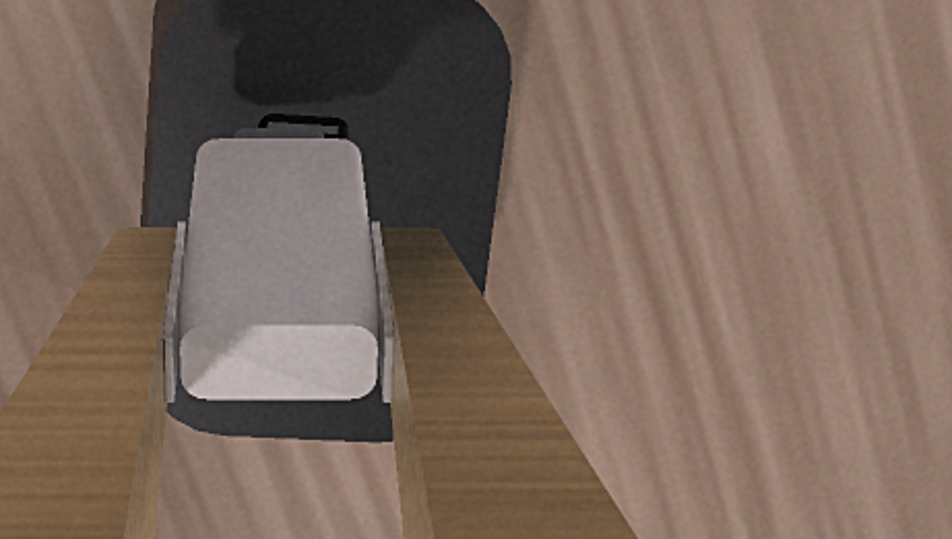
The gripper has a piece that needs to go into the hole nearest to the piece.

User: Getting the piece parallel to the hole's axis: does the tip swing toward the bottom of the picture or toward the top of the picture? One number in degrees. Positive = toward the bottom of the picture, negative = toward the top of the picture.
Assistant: 6
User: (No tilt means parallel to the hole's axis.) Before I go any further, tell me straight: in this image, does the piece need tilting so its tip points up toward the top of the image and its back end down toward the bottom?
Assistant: No
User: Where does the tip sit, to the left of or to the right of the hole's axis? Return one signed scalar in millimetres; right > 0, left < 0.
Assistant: -2.9
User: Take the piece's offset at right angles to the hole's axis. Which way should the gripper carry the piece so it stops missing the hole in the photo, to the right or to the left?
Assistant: It should carry it to the right.
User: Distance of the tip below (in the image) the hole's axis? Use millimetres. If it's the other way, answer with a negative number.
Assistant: -0.8
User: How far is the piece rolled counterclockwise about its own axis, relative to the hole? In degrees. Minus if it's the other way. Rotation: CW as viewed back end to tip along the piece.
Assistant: 5
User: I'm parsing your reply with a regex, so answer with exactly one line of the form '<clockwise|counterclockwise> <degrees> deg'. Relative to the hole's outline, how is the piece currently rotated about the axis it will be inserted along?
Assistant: counterclockwise 5 deg
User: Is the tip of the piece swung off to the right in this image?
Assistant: Yes.
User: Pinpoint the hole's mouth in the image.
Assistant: (303, 130)
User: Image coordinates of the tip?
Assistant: (278, 140)
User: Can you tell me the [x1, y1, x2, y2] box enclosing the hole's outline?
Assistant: [258, 113, 349, 146]
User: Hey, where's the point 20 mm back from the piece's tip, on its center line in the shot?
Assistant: (278, 229)
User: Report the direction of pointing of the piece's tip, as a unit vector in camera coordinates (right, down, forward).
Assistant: [0.00, -0.43, 0.90]
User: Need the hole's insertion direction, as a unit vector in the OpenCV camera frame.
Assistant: [-0.09, -0.33, 0.94]
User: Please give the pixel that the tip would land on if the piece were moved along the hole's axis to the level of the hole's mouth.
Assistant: (272, 122)
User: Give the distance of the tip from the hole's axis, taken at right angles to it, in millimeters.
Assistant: 3.0 mm
